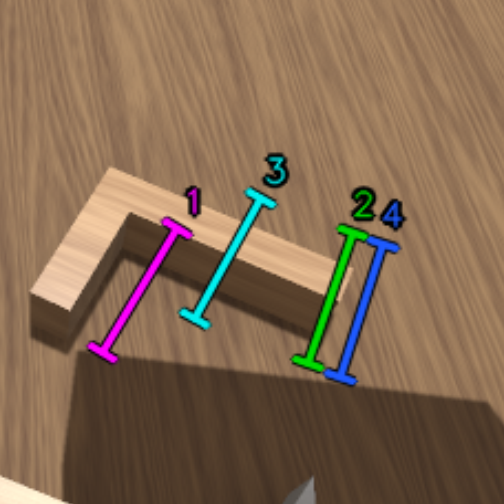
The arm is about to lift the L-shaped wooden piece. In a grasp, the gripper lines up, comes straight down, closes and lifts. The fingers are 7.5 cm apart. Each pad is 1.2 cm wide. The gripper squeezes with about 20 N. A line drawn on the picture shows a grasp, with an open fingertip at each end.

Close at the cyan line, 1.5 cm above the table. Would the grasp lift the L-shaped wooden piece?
Yes
